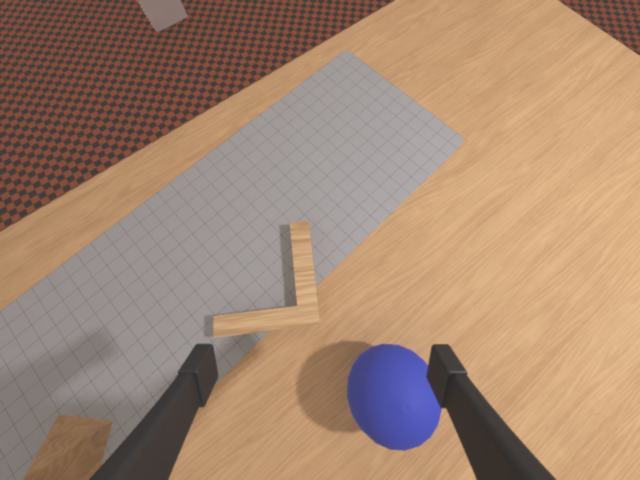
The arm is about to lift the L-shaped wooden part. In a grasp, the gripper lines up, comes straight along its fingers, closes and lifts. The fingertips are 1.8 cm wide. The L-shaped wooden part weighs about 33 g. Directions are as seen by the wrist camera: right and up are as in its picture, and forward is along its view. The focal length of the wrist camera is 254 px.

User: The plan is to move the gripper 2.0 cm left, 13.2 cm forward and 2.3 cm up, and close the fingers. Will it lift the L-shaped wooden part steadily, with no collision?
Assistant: Yes
